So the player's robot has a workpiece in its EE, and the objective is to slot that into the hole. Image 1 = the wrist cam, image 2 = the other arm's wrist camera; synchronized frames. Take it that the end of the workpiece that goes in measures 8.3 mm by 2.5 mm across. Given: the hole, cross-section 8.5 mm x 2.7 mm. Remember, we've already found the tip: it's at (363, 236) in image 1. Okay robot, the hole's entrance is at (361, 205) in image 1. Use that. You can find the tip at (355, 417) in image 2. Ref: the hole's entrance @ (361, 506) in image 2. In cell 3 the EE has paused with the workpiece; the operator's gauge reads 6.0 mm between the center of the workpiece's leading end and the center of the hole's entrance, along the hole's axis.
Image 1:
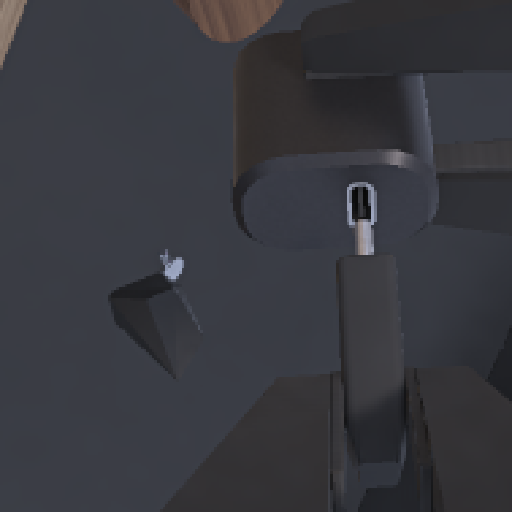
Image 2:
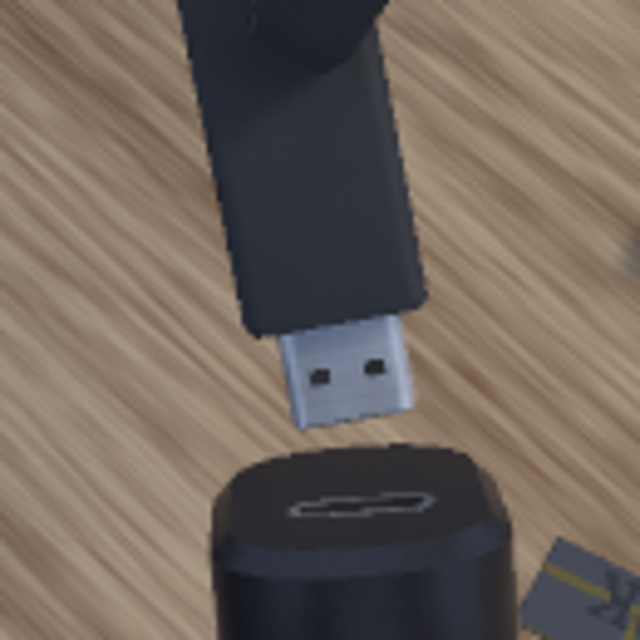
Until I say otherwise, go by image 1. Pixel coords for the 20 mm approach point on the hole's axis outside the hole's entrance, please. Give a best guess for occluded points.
(369, 314)
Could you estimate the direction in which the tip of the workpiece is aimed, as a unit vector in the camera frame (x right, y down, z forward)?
[0.00, -0.88, 0.48]
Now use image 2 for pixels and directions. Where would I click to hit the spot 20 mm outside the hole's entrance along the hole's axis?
(336, 208)
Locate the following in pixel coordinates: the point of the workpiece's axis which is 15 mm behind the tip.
(313, 195)
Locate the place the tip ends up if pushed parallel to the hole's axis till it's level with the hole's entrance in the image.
(363, 505)
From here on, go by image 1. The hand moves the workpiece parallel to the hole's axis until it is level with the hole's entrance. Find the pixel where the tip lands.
(360, 205)
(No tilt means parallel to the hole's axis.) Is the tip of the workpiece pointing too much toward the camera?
Yes
